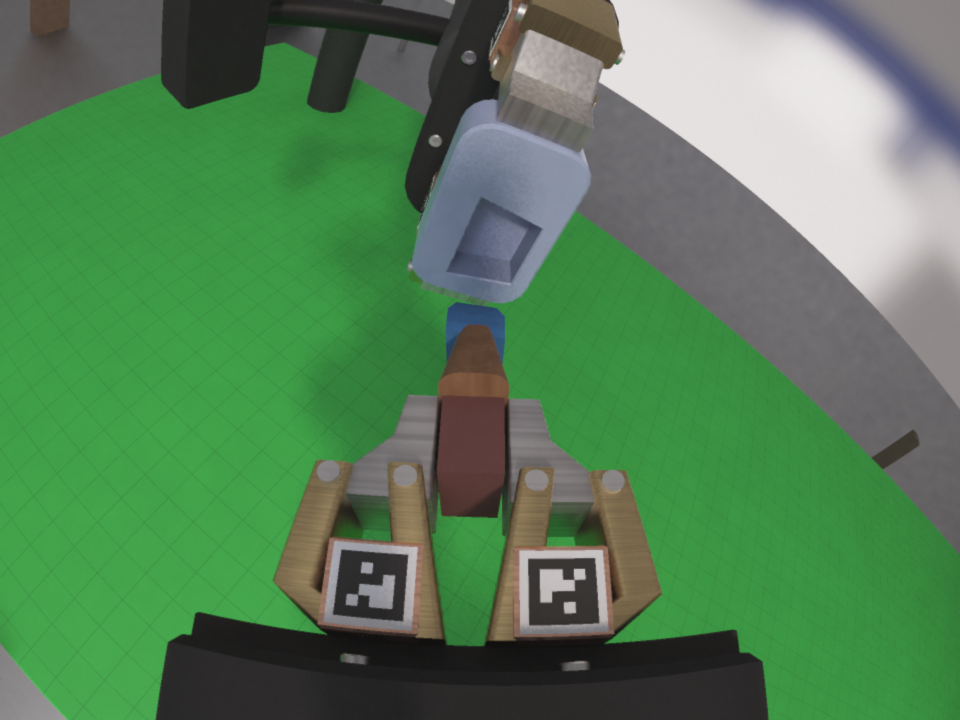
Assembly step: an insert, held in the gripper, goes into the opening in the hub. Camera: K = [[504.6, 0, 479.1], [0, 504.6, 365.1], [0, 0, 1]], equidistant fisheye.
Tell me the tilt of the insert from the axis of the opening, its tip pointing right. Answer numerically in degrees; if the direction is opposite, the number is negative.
-1

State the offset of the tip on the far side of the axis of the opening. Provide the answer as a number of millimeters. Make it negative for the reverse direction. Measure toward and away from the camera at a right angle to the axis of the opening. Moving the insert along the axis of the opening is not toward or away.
20.6

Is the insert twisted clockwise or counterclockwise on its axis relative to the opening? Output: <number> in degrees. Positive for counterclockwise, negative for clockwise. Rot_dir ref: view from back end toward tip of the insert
19

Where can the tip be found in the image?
[476, 323]

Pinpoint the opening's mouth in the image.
[495, 247]

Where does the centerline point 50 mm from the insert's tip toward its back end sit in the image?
[470, 494]

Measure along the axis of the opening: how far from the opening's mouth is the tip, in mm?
7.2 mm

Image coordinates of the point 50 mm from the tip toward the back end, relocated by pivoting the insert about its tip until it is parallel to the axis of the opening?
[468, 494]

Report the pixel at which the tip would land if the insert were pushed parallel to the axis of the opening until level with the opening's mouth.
[476, 305]

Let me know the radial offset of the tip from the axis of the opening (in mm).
21.1 mm
